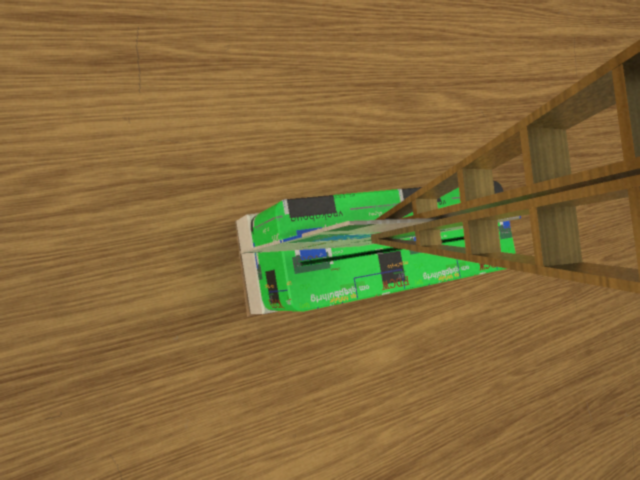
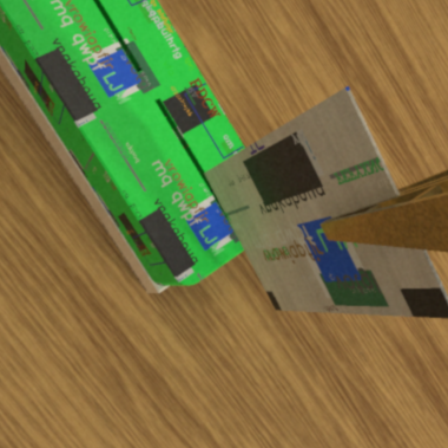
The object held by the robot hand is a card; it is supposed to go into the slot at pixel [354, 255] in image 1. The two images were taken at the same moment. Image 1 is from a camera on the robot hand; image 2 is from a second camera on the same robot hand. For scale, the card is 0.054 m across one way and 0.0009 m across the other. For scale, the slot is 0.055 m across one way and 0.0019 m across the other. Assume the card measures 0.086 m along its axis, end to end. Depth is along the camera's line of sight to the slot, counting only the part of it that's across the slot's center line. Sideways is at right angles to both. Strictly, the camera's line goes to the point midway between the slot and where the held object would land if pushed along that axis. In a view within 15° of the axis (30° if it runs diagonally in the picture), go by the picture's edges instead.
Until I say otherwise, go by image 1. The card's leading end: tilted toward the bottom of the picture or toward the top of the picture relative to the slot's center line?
up
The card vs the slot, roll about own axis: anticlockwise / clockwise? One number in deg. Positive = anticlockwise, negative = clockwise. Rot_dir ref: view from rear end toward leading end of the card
-4
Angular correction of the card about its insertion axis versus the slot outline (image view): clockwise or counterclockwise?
counterclockwise
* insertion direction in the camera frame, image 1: [-0.43, 0.13, 0.89]
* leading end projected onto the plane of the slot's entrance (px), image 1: (293, 251)
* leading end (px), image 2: (241, 242)
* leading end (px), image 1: (304, 248)
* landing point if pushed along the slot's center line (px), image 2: (229, 244)
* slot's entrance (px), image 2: (198, 166)
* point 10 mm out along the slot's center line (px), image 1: (365, 253)
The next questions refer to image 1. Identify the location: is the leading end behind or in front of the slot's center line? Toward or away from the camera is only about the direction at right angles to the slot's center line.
in front
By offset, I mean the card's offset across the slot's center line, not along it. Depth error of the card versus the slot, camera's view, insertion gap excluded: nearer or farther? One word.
nearer
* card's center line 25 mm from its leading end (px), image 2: (273, 234)
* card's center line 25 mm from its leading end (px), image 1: (331, 242)
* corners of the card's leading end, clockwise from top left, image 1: (243, 251), (357, 244), (357, 246), (244, 253)
